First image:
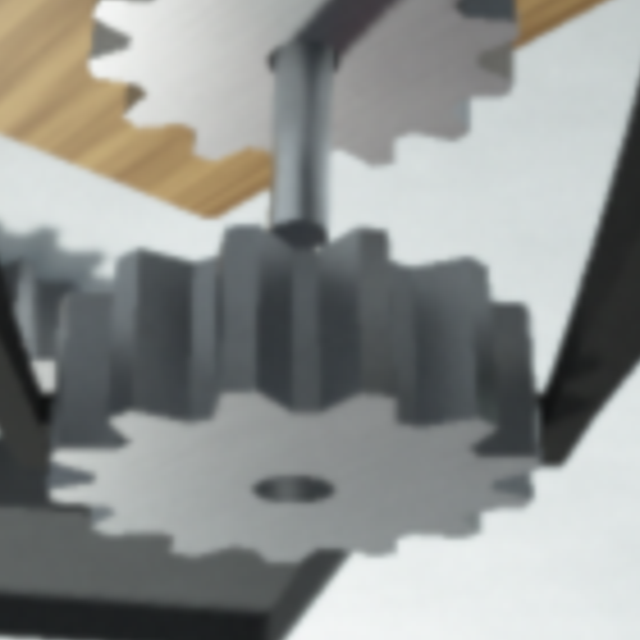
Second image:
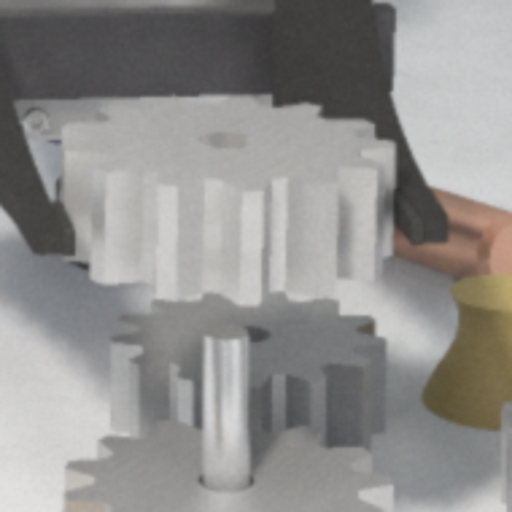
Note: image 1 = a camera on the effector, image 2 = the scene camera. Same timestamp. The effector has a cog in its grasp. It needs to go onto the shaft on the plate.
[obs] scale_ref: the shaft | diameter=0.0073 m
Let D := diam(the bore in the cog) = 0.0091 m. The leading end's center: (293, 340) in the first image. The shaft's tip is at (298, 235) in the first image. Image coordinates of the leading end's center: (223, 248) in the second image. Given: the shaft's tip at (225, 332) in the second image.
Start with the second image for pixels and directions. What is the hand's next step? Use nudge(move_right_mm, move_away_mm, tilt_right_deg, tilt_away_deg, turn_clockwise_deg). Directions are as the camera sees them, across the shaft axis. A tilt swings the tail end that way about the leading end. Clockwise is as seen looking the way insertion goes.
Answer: nudge(0.3, -0.3, -1, 0, 0)
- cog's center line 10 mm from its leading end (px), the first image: (294, 422)
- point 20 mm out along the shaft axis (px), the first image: (294, 392)
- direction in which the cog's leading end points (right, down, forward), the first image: [0.00, -0.95, 0.30]
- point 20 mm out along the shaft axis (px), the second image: (225, 211)
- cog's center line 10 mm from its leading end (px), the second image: (225, 188)
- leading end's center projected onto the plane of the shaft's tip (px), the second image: (224, 331)
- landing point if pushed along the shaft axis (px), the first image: (297, 233)
